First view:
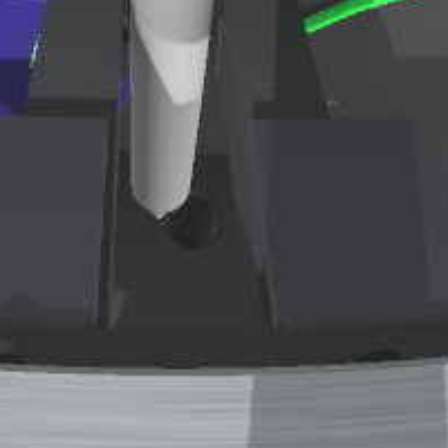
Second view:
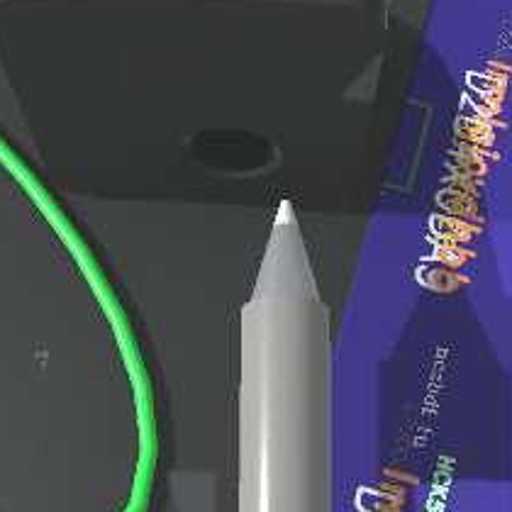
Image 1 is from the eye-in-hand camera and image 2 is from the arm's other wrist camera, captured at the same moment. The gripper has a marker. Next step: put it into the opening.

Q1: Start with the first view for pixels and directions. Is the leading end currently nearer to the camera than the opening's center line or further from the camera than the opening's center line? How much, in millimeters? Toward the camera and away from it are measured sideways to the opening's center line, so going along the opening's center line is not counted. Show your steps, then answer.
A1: The first view: leading end at (158, 215), opening at (192, 219)
The second view: leading end at (285, 202), opening at (230, 154)
Let g be the gap along the axis, d the offset away from the first view's camera, and s the offset to the right in the first view
s ≈ -8.6 mm
In the first view it looks -2.0 mm out along the axis: 0.37 g + 0.93 d + 0.04 s = -2.0
In the second view it looks 7.0 mm out along the axis: 0.86 g + 0.49 d - 0.11 s = 7.0
Solving: g = 10.4 mm, d = -5.9 mm
Final answer: nearer, 5.9 mm

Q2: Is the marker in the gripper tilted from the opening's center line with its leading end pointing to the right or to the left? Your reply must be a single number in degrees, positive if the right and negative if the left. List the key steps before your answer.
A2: Leading end at (158, 215)
50 mm back along its center line: (164, 127)
If it were straight, that would be at (183, 130)
The difference has a component of 18.7 px to the left
At about 4.84 px/mm, that's 18.7 / 4.84 = 3.9 mm
Its tail end leans asin(3.9 / 50) = 4° that way, so its leading end points to the right
Final answer: 4

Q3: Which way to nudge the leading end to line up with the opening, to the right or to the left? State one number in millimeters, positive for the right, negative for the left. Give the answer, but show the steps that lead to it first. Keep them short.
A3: Leading end at (158, 215), opening at (192, 219)
Gap along the axis ≈ 10.3 mm
Pushed straight in, it lands at (154, 229)
Its miss has a component of 32.1 px to the left
Scale that way ≈ 3.75 px/mm
Offset = 32.1 / 3.75 = 8.6 mm
Final answer: 8.6
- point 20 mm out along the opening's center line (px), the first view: (202, 191)
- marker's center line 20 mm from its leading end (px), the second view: (285, 313)
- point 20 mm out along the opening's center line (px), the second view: (219, 257)
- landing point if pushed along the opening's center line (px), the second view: (290, 150)
